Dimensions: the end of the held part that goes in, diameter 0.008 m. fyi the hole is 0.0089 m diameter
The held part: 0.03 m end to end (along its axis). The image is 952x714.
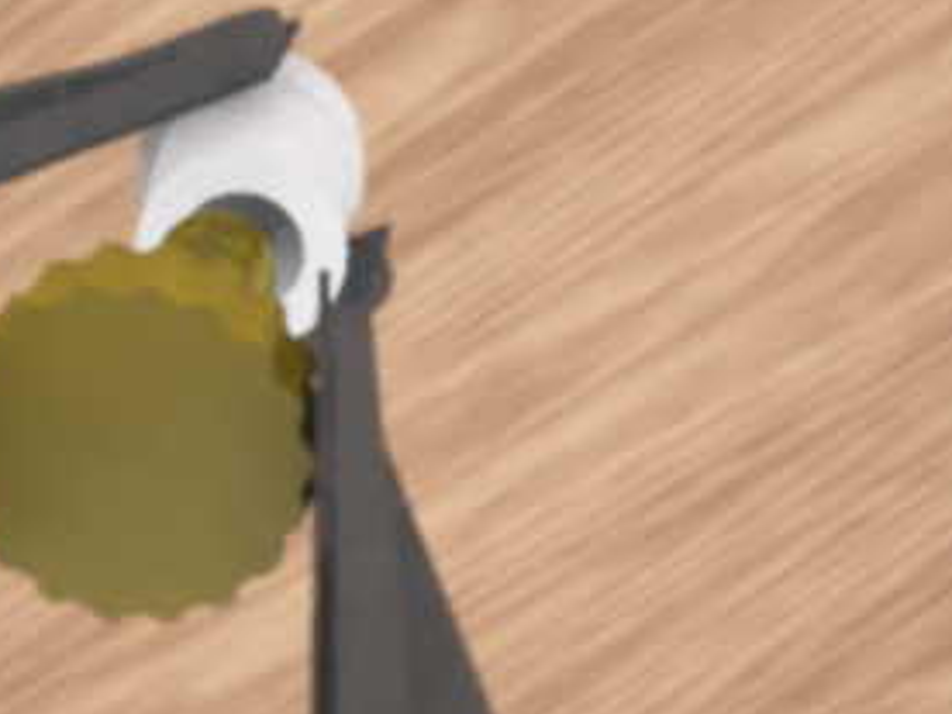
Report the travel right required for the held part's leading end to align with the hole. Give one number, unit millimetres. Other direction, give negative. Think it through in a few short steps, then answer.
Leading end at (217, 265), hole at (240, 253)
Gap along the axis ≈ 8.9 mm
Pushed straight in, it lands at (223, 221)
Its miss has a component of 21.2 px left
Scale that way ≈ 14.61 px/mm
Offset = 21.2 / 14.61 = 1.5 mm
So: +1.5

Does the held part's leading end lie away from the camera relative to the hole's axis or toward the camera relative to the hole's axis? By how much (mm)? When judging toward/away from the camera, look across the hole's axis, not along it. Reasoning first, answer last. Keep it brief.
Leading end at (217, 265), hole at (240, 253)
Gap along the axis ≈ 8.9 mm
Pushed straight in, it lands at (223, 221)
Its miss has a component of 28.8 px toward the camera
Scale that way ≈ 13.87 px/mm
Offset = 28.8 / 13.87 = 2.1 mm
So: toward, 2.1 mm
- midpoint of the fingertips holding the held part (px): (146, 387)
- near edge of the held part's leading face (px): (224, 208)
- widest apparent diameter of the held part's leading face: 119 px
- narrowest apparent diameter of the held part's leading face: 110 px
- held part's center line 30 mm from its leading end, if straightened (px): (189, 461)
